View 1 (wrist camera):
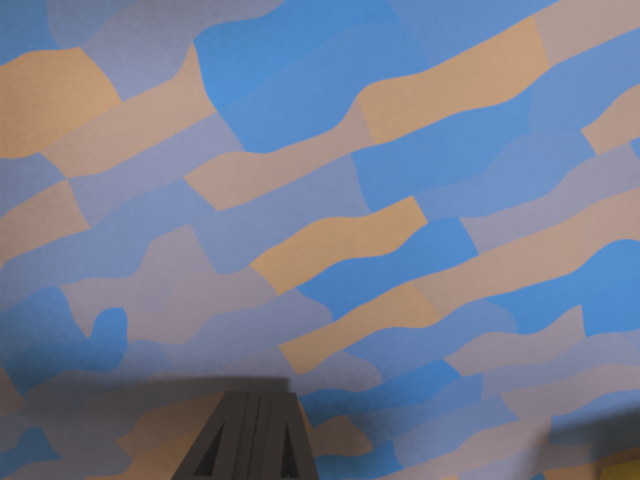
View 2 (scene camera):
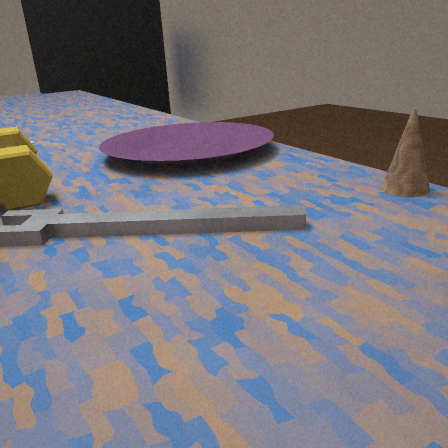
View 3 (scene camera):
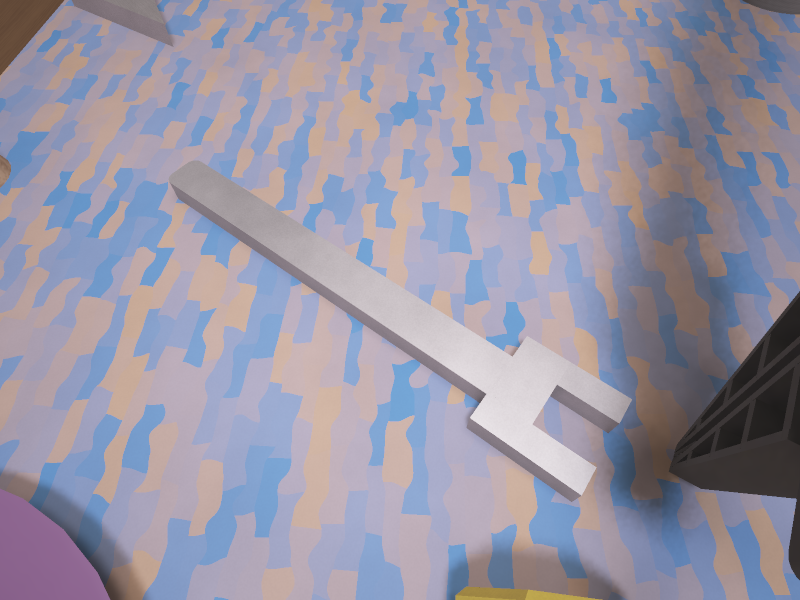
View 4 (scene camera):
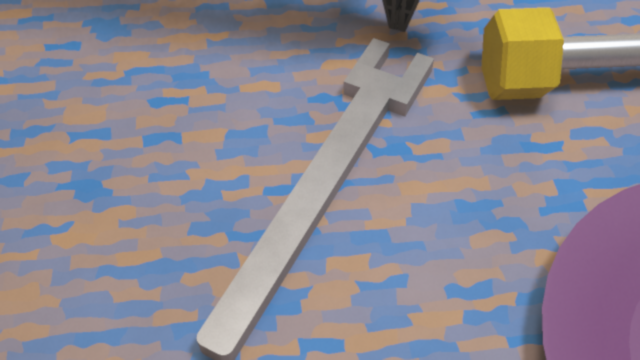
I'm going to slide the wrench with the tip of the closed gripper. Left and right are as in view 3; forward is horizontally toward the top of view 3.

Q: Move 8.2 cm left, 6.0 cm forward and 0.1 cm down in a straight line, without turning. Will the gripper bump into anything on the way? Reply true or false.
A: true
